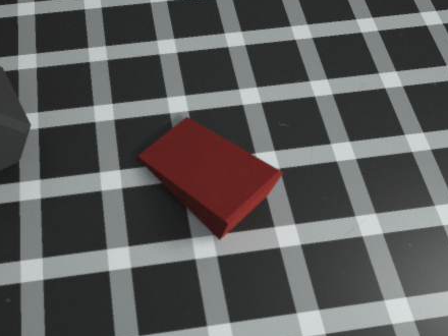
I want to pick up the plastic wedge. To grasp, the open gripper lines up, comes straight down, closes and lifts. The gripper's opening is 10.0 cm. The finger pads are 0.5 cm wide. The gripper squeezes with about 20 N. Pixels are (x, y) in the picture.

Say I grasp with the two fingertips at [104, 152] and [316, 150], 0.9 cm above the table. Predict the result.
It slips out of the fingers as they lift.
